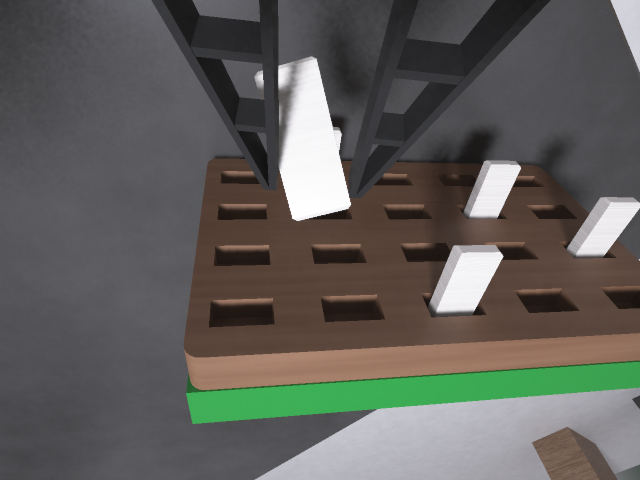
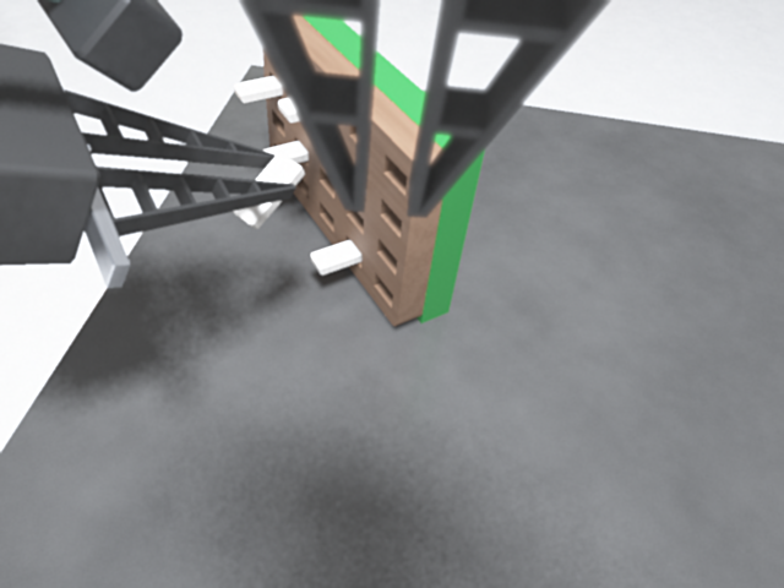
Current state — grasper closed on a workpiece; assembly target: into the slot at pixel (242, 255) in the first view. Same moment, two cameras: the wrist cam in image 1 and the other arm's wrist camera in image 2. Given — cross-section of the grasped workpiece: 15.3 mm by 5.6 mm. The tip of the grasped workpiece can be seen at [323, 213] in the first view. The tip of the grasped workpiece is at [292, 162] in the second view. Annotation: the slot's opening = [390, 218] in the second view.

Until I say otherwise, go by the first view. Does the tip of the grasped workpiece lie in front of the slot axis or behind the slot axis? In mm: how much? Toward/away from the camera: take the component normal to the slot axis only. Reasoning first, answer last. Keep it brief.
The first view: leading end at [323, 213], slot at [242, 255]
The second view: leading end at [292, 162], slot at [390, 218]
Let g be the gap along the axis, d the offset away from the first view's camera, and s the offset to the right in the first view
s ≈ 24.7 mm
In the first view it looks 10.3 mm out along the axis: 0.74 g + 0.67 d - 0.07 s = 10.3
In the second view it looks -40.9 mm across the axis (down is positive): 0.64 d - 0.77 s = -40.9
Solving: g = 47.2 mm, d = -34.2 mm
=> in front, 34.2 mm
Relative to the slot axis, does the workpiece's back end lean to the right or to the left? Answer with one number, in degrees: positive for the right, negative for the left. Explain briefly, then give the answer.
Leading end at [323, 213]
30 mm back along its center line: [293, 96]
If it were straight, that would be at [337, 101]
The difference has a component of 39.6 px to the left
At about 4.33 px/mm, that's 39.6 / 4.33 = 9.1 mm
Its back end leans asin(9.1 / 30) = 18° that way, so its leading end points to the right
=> -18
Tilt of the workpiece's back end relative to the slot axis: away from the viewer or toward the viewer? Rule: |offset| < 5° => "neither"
away
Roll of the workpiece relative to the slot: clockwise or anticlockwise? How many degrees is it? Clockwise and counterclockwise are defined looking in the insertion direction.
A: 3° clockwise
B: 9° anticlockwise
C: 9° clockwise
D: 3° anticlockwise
C
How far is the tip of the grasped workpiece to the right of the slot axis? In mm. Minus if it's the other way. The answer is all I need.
+24.7
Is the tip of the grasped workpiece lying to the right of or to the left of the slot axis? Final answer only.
right
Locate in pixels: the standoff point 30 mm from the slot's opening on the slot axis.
[240, 191]
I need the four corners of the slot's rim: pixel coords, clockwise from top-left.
[215, 245], [269, 245], [270, 264], [213, 266]
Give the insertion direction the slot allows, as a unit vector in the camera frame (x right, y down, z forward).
[-0.10, 0.76, 0.65]
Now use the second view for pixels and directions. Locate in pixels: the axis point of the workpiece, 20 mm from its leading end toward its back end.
[266, 193]
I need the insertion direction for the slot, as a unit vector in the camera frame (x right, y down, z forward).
[0.86, -0.33, 0.40]
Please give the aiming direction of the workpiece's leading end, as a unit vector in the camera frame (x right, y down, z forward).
[0.62, -0.78, 0.14]
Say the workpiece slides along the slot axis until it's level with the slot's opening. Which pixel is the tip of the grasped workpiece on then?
[374, 140]
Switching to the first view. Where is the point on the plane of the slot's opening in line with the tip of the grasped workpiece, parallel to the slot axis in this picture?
[308, 325]
